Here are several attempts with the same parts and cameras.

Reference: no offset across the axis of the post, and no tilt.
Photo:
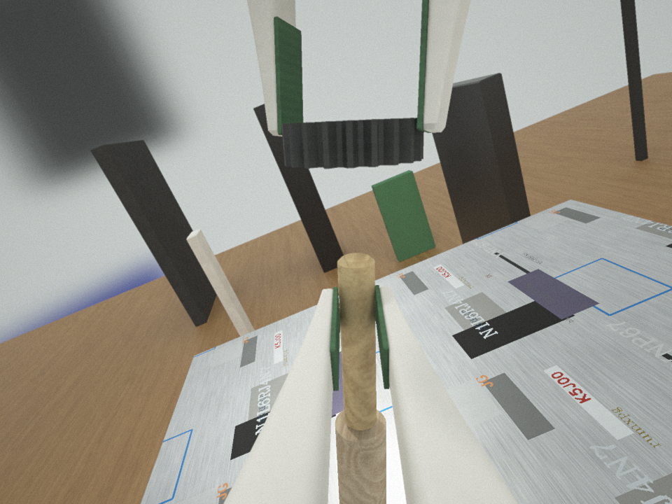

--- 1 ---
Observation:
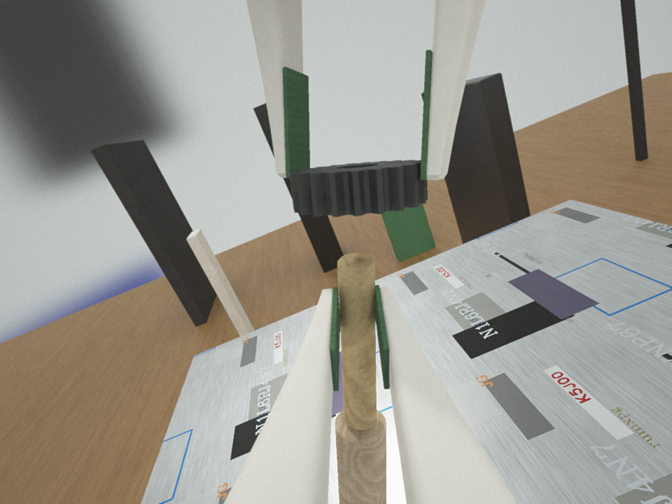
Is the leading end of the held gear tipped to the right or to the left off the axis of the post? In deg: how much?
3° right
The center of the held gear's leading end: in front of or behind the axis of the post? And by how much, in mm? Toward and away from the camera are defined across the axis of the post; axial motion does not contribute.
0 mm
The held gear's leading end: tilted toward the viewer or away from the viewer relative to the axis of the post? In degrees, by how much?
2° toward

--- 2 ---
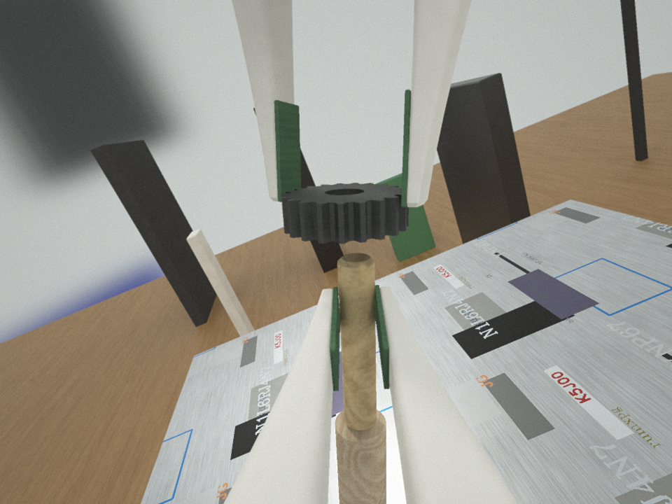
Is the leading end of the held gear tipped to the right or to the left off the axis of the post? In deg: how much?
0°
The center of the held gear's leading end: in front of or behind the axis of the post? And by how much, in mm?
6 mm behind
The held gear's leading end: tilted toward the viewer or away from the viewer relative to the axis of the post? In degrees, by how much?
0°

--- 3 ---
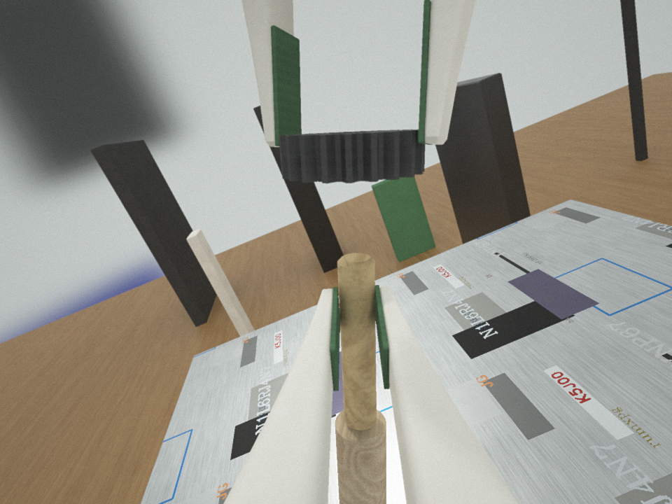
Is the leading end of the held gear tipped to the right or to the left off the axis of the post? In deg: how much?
0°
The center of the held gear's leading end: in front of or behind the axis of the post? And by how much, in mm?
4 mm in front
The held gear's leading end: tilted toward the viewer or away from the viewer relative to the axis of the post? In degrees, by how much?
0°

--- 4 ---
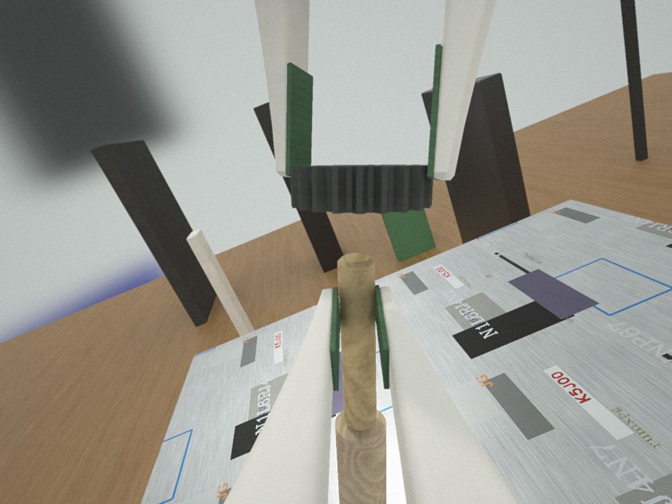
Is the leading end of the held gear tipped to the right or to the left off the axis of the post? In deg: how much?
2° left
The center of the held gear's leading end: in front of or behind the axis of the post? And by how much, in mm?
5 mm in front
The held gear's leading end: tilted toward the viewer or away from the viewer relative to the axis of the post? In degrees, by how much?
5° toward

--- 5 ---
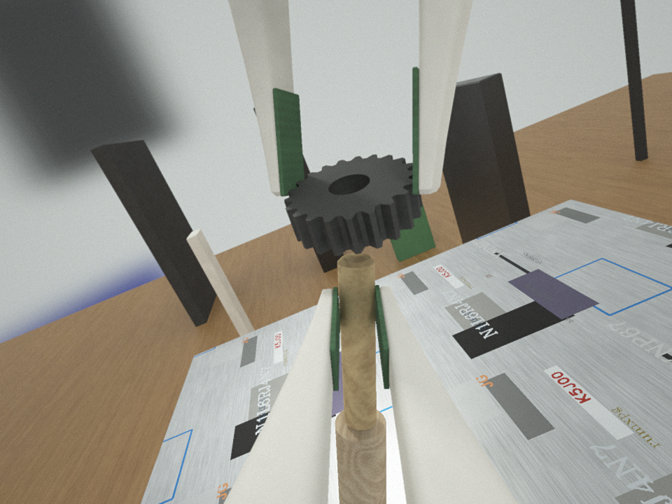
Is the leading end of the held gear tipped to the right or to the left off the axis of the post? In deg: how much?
11° right
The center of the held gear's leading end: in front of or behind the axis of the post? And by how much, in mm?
2 mm behind
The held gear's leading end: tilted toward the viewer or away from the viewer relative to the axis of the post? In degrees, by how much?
18° away

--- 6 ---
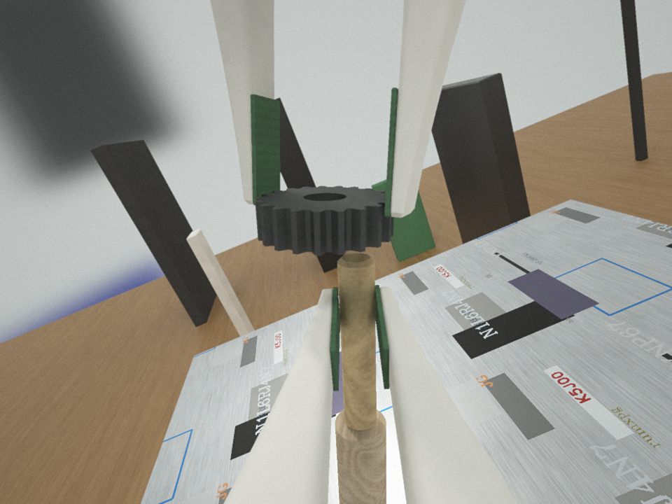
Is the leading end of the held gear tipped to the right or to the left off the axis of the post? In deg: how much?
2° left
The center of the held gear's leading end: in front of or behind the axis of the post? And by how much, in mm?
4 mm in front
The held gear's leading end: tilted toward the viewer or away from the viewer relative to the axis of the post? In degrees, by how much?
1° away

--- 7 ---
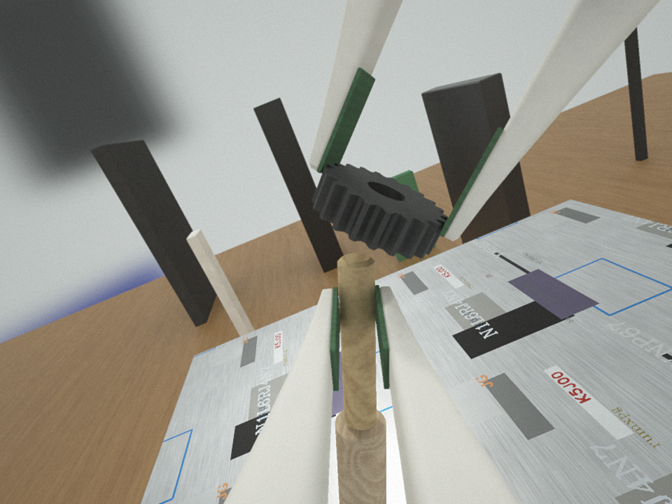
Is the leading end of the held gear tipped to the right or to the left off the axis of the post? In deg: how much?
24° left
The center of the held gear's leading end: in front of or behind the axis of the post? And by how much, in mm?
3 mm behind
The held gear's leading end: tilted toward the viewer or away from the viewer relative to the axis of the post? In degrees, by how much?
8° away
